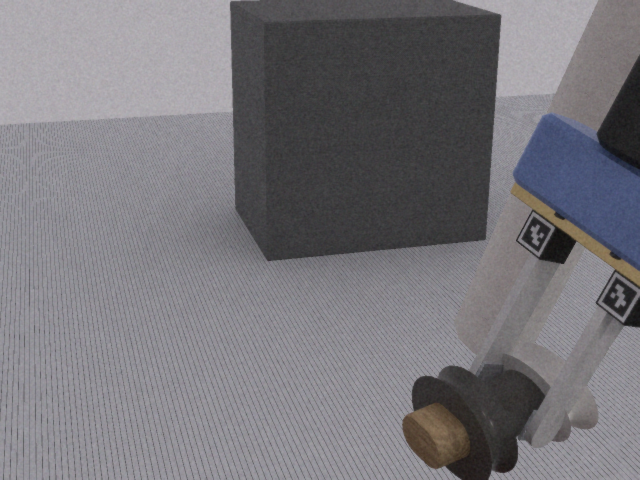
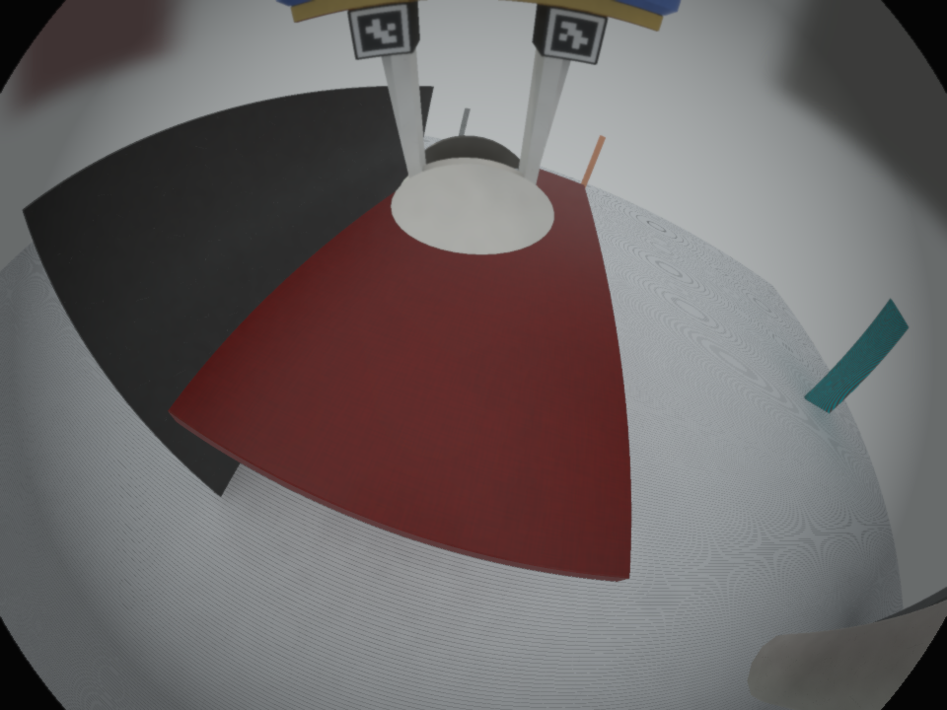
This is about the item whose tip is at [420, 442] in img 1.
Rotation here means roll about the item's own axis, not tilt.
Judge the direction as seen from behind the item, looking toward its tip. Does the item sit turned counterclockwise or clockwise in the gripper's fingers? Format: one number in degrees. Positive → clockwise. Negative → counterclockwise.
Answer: +6

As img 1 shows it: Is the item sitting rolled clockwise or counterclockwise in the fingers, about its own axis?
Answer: Counterclockwise

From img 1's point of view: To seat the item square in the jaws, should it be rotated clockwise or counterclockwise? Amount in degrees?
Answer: Clockwise, 6°

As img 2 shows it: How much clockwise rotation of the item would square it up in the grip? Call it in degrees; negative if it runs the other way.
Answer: -6
